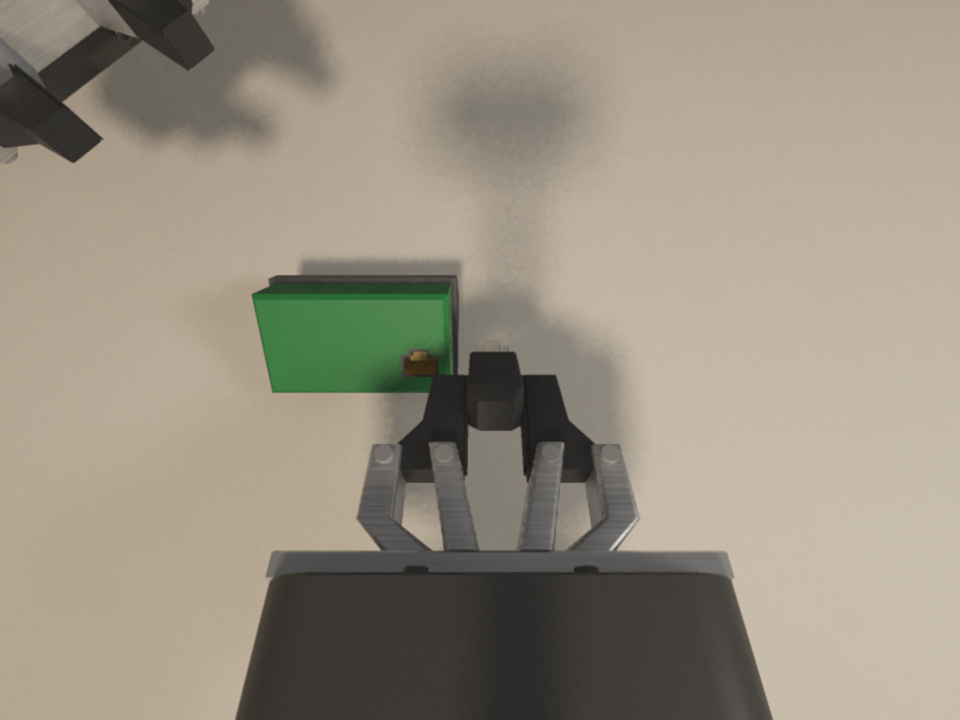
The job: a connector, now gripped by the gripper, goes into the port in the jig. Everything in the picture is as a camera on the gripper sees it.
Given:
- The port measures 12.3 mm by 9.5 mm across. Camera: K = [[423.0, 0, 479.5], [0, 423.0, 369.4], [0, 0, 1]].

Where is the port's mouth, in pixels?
(419, 365)
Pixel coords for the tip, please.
(491, 353)
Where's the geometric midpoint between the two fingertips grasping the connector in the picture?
(494, 383)
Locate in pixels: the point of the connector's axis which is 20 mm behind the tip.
(493, 376)
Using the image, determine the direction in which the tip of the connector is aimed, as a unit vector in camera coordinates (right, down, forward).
[0.00, -0.39, 0.92]
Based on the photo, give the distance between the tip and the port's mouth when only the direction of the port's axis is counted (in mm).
8
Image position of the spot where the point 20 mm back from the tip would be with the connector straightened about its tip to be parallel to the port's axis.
(493, 376)
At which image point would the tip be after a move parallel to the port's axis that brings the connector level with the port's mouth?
(491, 346)
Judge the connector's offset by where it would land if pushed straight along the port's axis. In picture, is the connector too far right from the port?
Yes
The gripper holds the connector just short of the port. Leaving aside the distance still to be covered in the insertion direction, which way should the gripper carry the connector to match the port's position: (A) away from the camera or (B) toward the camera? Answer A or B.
A
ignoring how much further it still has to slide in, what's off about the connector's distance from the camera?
it's too close
